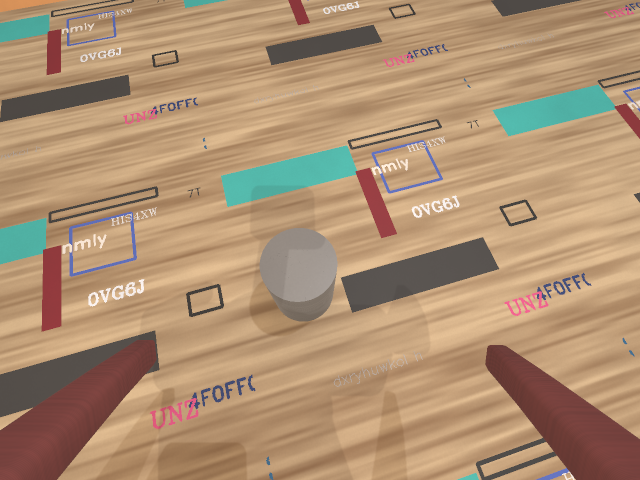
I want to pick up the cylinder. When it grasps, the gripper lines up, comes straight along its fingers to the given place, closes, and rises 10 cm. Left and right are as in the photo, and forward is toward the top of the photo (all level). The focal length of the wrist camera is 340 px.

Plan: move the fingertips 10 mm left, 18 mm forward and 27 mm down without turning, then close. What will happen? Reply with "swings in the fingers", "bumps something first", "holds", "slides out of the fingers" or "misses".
misses

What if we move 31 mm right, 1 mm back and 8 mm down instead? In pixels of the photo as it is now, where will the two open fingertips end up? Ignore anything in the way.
(265, 356) and (575, 360)

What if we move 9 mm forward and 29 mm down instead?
(194, 331) and (446, 335)

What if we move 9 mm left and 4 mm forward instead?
(127, 336) and (452, 341)

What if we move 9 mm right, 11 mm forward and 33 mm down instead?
(220, 328) and (464, 332)

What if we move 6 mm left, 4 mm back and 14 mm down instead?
(156, 365) and (451, 370)

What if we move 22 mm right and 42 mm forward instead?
(243, 221) and (528, 225)

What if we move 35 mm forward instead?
(174, 240) and (466, 244)

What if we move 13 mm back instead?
(147, 399) and (494, 404)
